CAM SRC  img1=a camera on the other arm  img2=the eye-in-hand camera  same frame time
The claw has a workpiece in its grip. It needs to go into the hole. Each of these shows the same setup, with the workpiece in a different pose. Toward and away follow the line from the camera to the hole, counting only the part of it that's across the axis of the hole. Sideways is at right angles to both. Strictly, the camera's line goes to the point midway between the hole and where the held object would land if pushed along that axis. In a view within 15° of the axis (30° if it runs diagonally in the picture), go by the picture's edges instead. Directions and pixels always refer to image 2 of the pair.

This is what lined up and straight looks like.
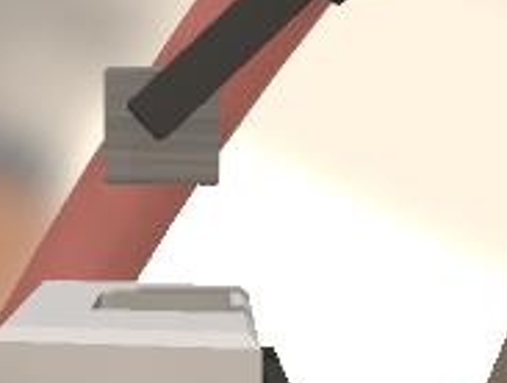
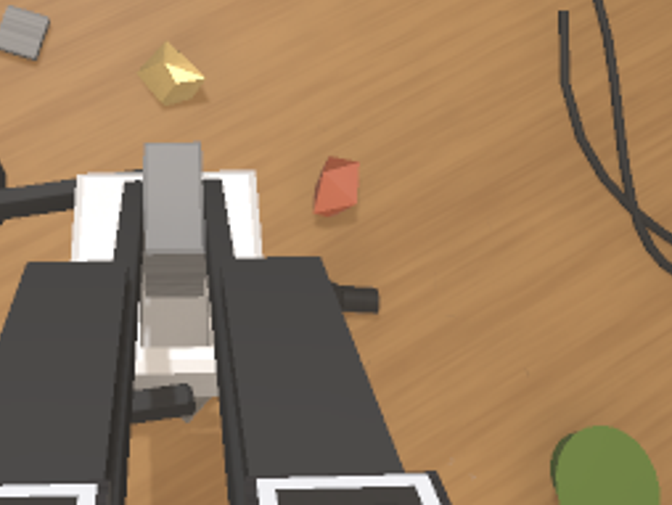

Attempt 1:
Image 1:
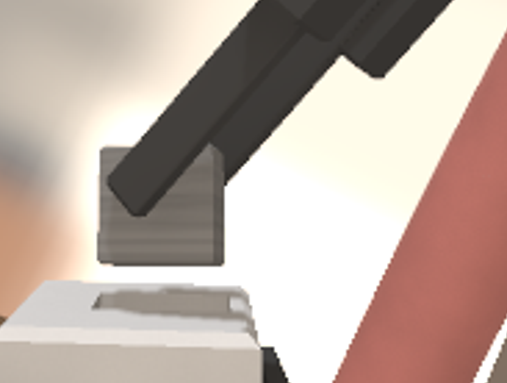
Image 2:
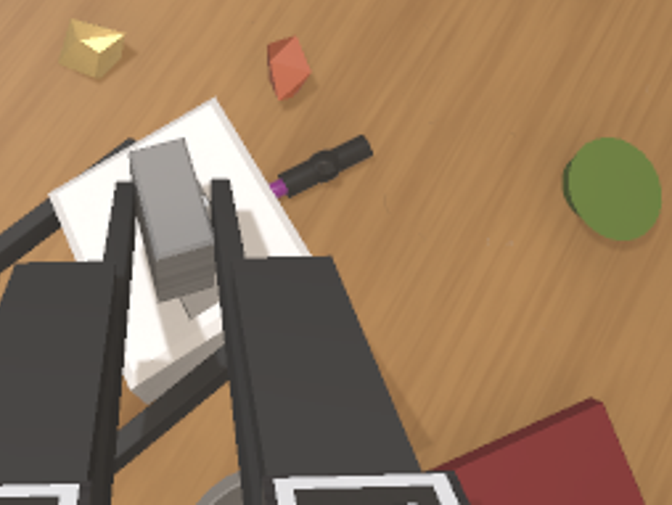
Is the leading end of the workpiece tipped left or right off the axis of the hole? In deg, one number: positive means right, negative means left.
-11.7
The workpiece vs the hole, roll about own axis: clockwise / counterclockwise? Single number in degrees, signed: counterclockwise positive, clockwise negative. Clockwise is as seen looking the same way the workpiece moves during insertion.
-11.4
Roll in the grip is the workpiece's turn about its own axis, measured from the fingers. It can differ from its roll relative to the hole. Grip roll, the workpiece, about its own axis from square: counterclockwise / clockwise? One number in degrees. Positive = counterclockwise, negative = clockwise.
+14.5
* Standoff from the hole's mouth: 7.0 mm

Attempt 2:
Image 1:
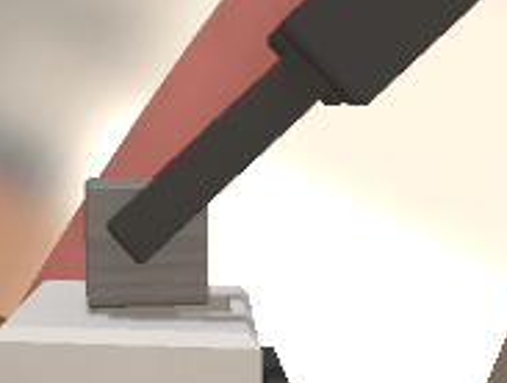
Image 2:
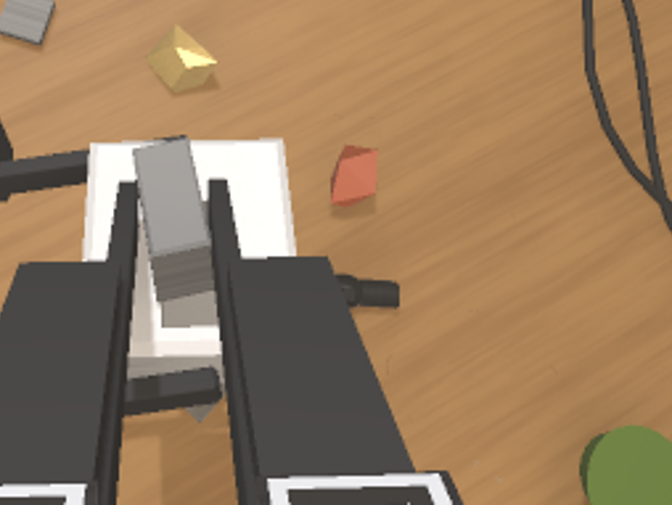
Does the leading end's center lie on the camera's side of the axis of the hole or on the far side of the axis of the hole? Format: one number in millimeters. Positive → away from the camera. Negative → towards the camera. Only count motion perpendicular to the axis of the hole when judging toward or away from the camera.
+2.6
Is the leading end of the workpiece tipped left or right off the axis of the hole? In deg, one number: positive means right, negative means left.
+2.4
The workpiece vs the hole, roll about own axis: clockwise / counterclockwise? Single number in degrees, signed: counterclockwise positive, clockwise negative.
+10.1
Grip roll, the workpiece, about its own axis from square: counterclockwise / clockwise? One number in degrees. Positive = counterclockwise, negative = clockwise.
+10.1
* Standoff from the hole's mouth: 1.3 mm
